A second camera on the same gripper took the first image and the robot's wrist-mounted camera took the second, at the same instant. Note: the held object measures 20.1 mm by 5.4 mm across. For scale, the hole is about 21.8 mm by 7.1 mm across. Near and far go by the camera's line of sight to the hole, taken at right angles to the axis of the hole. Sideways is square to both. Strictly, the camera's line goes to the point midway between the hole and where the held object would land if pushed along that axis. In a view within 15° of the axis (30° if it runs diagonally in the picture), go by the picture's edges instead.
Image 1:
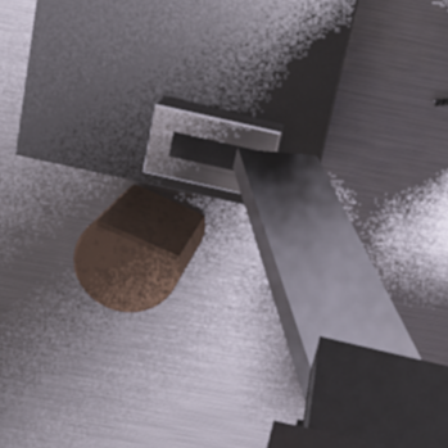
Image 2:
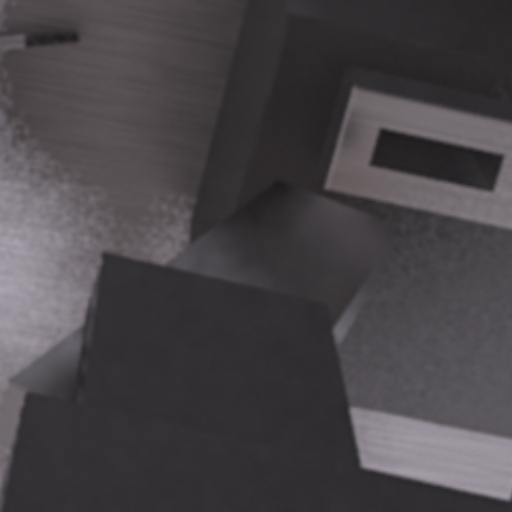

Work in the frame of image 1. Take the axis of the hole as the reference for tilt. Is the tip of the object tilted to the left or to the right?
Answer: The tip is tilted to the left.
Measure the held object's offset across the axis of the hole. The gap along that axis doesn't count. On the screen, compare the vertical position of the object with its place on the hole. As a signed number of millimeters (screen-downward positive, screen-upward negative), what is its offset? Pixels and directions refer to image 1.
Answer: -2.2 mm
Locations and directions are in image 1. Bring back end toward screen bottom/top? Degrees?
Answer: Toward screen top, 15.2°
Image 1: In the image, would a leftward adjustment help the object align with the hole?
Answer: Yes
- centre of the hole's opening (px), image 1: (211, 152)
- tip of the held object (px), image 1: (275, 161)
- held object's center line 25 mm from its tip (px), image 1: (299, 220)
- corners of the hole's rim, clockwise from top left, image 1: (173, 131), (254, 149), (248, 174), (168, 156)
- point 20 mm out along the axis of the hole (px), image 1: (193, 175)
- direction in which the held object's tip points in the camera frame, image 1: [-0.33, -0.45, 0.83]
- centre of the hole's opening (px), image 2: (436, 160)
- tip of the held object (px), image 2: (333, 219)
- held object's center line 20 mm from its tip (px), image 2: (305, 249)
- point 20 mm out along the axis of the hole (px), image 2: (464, 219)
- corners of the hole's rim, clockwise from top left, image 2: (379, 127), (505, 154), (493, 193), (368, 165)
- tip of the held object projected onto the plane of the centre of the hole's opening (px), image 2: (322, 173)
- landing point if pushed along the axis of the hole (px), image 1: (283, 144)
